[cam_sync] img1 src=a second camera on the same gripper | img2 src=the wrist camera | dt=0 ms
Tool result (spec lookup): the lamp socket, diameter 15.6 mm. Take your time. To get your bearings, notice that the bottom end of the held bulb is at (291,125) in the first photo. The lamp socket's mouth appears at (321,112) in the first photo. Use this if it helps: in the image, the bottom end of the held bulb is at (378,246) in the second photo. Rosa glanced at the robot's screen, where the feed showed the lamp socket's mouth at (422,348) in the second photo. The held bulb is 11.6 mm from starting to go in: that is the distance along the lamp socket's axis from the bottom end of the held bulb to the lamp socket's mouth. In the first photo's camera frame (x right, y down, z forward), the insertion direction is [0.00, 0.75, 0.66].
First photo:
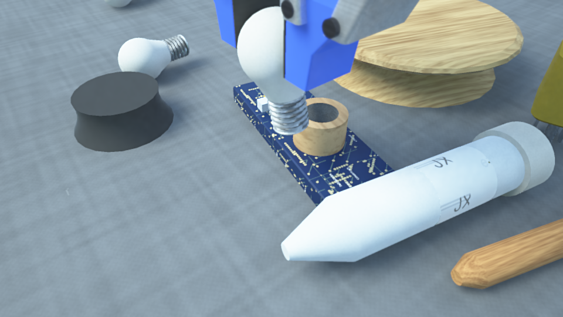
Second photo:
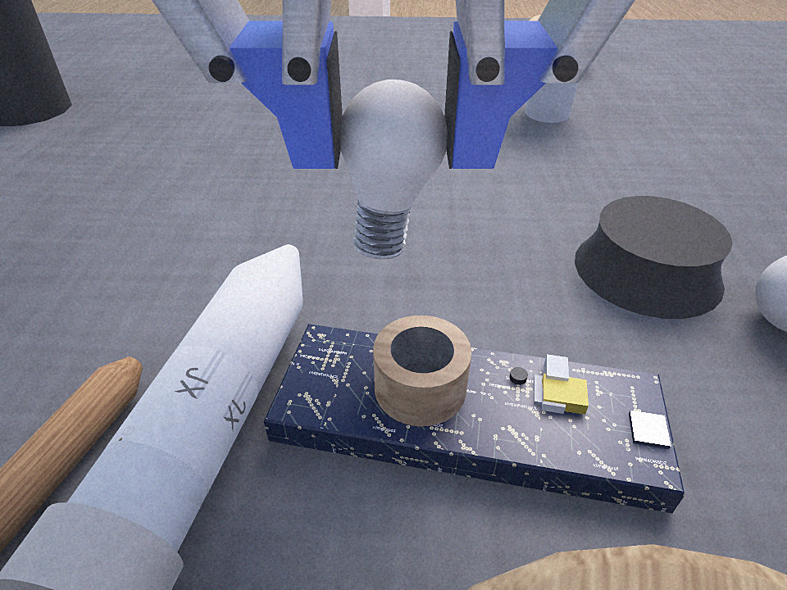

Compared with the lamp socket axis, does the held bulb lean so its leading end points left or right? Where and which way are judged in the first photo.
right

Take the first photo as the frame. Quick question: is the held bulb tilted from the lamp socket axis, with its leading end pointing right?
yes

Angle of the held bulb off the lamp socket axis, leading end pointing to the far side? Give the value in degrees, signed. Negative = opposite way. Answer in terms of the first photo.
-1

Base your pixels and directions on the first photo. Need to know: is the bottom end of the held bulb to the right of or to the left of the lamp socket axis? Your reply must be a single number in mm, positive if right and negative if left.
-11.7

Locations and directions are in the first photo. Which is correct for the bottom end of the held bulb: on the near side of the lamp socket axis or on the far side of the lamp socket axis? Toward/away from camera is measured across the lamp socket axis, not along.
near side

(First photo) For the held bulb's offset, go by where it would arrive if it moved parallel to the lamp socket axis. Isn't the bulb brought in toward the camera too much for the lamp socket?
Yes
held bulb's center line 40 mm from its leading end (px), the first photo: (271,18)
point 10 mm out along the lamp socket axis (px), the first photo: (322,92)
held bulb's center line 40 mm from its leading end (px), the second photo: (399,93)
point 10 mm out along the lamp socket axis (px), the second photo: (423,319)
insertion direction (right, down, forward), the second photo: [0.00, 0.75, 0.66]
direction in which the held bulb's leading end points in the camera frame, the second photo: [-0.13, 0.81, 0.57]
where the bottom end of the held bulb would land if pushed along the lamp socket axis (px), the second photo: (379,280)
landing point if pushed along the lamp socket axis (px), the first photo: (290,149)

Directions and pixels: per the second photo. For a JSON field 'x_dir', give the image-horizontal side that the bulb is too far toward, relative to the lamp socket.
left
